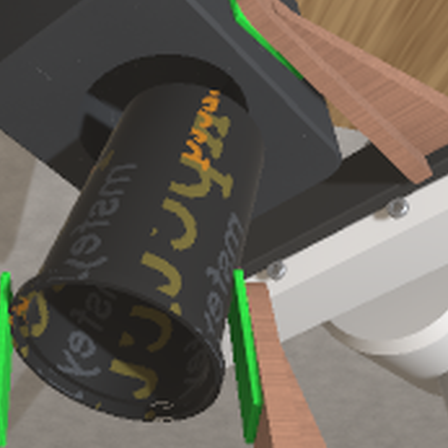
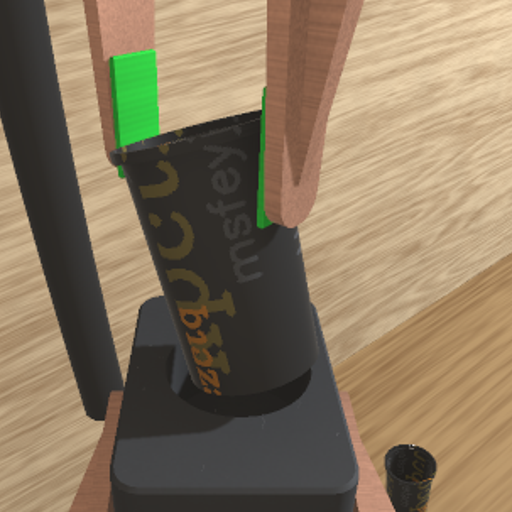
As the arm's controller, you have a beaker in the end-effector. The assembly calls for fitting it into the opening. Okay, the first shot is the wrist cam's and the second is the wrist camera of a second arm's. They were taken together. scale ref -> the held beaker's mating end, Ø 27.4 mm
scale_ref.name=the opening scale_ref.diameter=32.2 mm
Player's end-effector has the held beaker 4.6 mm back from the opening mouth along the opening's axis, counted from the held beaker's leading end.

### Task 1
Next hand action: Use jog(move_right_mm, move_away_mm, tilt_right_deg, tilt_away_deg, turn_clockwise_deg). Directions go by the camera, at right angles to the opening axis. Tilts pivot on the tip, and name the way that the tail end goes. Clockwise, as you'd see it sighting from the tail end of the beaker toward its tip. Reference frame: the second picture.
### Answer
jog(-3.5, 3.8, 15, -12, 0)

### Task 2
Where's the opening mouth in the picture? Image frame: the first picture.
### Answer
(162, 122)

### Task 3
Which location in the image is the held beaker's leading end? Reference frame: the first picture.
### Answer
(191, 142)

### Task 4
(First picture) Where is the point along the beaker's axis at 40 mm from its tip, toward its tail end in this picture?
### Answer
(128, 308)

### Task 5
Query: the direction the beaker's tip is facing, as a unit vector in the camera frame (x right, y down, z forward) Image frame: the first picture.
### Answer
[0.31, -0.66, 0.69]

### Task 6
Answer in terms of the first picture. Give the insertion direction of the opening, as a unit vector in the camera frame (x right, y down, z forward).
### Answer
[-0.01, -0.69, 0.72]

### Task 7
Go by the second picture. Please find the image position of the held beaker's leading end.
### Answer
(254, 361)

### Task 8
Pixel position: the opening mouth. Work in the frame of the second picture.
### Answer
(238, 365)

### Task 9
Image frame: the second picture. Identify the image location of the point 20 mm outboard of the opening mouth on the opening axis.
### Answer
(240, 288)

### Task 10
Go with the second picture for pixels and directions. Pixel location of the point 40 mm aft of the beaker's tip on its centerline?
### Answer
(208, 176)

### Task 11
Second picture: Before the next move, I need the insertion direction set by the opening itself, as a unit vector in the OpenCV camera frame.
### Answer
[0.00, 0.85, 0.52]

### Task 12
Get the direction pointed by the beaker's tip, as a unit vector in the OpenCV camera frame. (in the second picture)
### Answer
[0.24, 0.92, 0.31]

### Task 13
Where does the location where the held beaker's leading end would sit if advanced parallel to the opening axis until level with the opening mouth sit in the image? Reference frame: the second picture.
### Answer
(253, 377)

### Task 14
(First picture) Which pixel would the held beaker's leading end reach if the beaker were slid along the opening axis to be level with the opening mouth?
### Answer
(189, 126)

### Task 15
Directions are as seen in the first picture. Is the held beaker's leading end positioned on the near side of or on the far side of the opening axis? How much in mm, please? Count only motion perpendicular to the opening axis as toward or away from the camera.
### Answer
far side, 2 mm

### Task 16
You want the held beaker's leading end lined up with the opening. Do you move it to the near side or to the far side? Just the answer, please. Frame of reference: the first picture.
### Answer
near side
